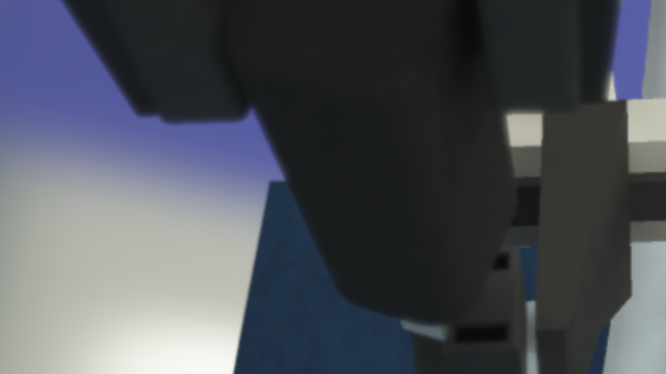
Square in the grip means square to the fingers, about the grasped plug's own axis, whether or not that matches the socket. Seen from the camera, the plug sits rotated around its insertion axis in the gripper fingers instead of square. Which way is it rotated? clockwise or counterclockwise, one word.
clockwise

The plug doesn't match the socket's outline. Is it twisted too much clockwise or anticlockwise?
clockwise

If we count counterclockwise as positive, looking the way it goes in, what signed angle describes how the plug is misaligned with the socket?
-20°

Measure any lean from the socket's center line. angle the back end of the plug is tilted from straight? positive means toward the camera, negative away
+8°

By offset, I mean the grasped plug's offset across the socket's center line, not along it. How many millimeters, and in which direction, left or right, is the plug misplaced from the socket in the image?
5 mm, left

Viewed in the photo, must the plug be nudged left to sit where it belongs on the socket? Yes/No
No
